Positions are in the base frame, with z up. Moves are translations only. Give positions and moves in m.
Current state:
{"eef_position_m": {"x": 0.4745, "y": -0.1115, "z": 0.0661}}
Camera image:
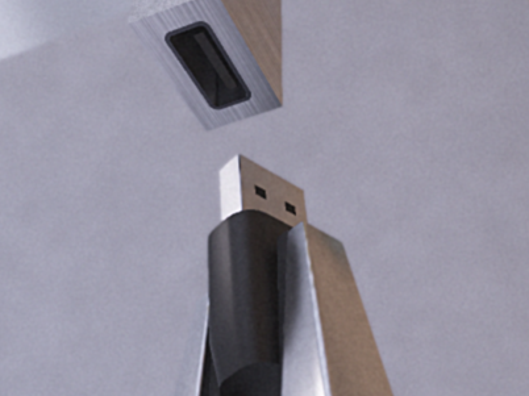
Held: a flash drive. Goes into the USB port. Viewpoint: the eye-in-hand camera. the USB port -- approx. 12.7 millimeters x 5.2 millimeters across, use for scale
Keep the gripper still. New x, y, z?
{"x": 0.4745, "y": -0.1115, "z": 0.0661}
